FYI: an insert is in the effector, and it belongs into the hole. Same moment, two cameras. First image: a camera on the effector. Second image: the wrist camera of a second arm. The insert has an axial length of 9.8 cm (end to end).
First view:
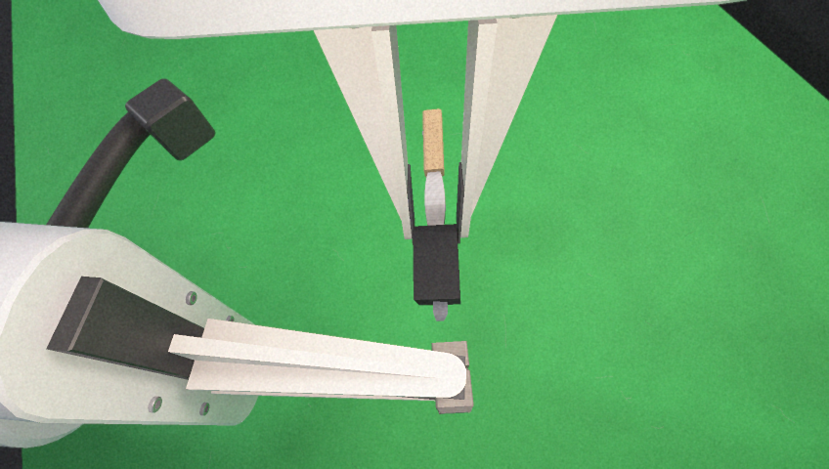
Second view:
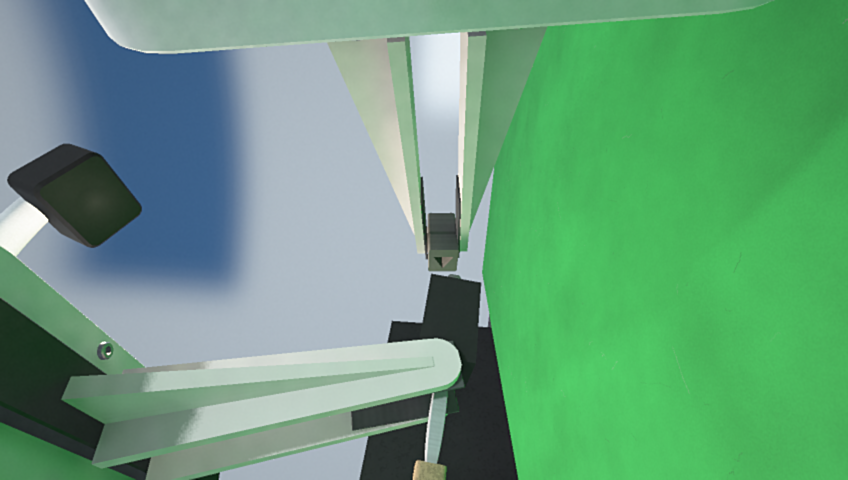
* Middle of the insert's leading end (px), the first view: [438, 321]
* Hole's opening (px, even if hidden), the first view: [448, 345]
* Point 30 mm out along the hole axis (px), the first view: [442, 272]
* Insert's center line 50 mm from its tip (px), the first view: [435, 206]
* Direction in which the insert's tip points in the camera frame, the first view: [0.01, 0.96, -0.30]
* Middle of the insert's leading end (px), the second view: [454, 276]
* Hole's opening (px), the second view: [443, 260]
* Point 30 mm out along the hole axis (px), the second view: [447, 323]
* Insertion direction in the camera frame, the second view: [0.00, -0.71, 0.70]
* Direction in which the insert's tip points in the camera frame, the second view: [0.16, -0.73, 0.66]
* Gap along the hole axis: 10.6 mm
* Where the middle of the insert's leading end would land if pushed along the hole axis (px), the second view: [452, 256]
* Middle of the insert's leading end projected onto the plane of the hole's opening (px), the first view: [440, 347]
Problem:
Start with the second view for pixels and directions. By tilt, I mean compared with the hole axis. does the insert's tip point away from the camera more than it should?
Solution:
no
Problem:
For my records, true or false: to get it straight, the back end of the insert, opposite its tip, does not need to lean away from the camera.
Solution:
True
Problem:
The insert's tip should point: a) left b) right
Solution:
a
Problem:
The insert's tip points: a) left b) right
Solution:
b
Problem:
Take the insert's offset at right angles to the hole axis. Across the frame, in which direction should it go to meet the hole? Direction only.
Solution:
left
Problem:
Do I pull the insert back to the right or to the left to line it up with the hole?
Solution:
left
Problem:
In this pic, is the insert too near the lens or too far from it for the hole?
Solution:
Too near
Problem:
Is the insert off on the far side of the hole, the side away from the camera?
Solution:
No
